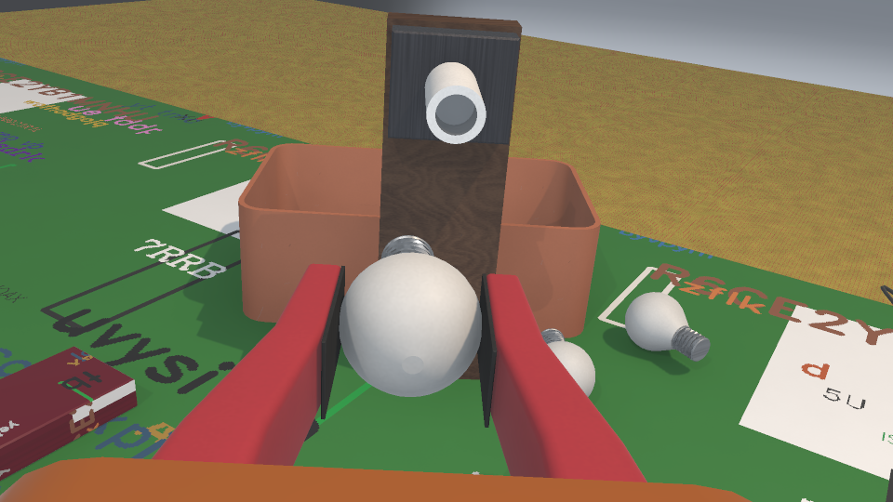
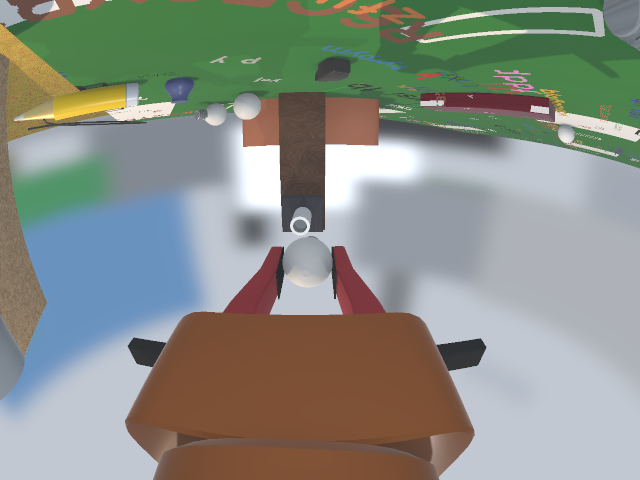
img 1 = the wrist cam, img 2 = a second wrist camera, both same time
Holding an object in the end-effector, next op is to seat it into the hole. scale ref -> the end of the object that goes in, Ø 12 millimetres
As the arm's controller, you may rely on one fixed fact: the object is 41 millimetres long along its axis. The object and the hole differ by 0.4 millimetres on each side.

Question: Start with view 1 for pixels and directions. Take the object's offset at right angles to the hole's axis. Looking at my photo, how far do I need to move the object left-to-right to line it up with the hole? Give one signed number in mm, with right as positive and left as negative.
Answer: +15.3 mm
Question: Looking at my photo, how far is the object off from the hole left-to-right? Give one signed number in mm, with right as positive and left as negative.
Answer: -15.3 mm
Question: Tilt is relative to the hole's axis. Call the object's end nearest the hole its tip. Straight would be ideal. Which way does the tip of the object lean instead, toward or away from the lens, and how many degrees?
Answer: Toward the lens, 2°
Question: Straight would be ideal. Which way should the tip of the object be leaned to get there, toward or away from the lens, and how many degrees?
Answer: Away from the lens, 2°
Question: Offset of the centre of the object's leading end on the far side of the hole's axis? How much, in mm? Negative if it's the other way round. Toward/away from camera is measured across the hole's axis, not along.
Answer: 11.1
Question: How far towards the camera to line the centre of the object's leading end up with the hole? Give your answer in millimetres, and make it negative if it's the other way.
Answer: 11.1
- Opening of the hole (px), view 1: (456, 115)
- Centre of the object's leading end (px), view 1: (407, 257)
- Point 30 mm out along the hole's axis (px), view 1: (461, 144)
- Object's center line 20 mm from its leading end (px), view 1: (409, 303)
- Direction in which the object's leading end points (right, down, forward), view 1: [-0.07, -0.45, 0.89]
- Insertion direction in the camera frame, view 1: [-0.04, -0.42, 0.91]
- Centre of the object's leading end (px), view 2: (311, 244)
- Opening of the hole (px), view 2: (300, 226)
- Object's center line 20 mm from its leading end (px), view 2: (308, 256)
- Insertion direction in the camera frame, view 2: [0.01, -0.37, 0.93]
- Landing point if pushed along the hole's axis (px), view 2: (314, 212)
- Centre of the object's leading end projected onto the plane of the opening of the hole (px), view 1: (409, 154)
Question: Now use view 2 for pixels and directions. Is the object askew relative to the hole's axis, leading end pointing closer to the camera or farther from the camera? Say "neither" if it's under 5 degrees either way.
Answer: neither
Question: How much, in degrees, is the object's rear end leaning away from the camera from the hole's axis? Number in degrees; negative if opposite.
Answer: -1
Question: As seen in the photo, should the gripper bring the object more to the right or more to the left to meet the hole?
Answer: It should bring it more to the left.
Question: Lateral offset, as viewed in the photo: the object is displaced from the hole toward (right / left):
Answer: Right
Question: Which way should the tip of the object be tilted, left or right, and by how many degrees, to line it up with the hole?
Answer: Left, 2 degrees
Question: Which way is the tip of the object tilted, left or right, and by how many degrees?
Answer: Right, 2 degrees
